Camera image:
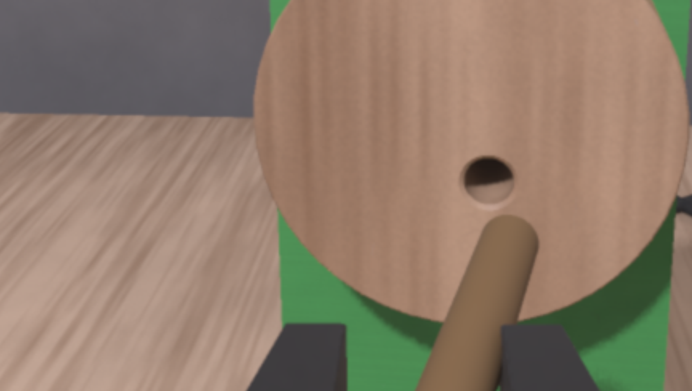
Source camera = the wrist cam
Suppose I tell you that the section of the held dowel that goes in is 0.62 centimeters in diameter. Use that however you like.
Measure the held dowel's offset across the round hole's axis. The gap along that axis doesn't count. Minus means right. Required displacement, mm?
3.3 mm

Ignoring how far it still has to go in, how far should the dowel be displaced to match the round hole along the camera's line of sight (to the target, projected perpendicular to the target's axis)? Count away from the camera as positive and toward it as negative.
+10.2 mm

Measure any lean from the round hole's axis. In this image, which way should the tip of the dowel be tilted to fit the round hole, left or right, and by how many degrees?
Left, 7 degrees

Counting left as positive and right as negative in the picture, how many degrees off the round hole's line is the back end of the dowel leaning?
7°

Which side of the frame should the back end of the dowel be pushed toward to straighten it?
Right
